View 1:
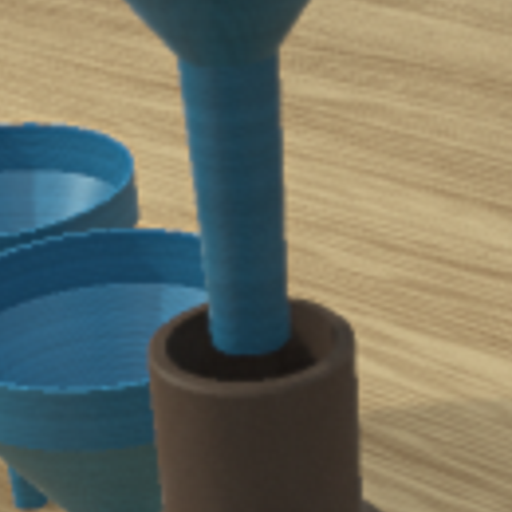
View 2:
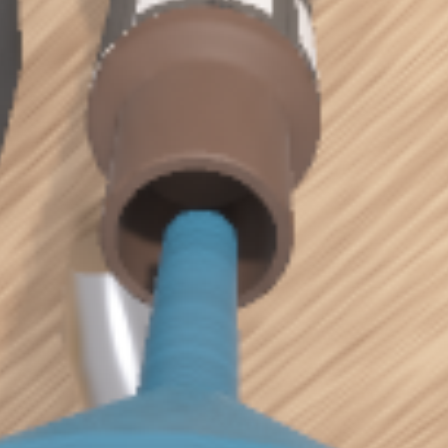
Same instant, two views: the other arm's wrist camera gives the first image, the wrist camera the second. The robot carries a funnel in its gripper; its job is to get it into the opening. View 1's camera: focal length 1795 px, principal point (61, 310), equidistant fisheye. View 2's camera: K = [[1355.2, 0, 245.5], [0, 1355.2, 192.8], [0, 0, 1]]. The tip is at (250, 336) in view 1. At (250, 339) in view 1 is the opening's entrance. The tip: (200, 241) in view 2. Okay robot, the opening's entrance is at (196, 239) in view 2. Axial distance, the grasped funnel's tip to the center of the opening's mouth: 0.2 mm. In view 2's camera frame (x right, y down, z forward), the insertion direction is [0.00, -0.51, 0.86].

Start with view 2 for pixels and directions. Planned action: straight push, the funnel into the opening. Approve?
Yes. It's lined up and straight, so push it straight in.

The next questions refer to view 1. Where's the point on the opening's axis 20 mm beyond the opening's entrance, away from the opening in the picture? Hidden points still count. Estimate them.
(234, 136)

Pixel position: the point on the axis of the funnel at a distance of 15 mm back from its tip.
(239, 186)

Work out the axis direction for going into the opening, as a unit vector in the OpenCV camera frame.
[0.11, 0.89, 0.44]

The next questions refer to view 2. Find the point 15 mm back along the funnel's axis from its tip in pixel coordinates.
(193, 332)

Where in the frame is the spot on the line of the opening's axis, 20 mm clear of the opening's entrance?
(188, 365)

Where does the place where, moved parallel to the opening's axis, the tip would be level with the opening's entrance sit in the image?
(200, 240)

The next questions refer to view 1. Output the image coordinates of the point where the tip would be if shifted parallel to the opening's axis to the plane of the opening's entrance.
(251, 338)
